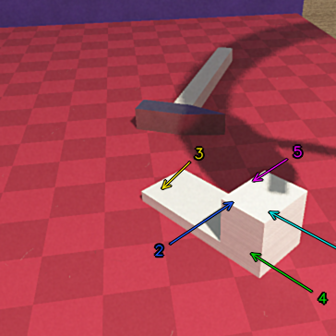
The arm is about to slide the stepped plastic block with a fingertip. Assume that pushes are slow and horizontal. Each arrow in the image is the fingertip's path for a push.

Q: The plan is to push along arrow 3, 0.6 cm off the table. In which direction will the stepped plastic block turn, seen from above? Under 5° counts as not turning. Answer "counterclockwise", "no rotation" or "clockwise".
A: counterclockwise
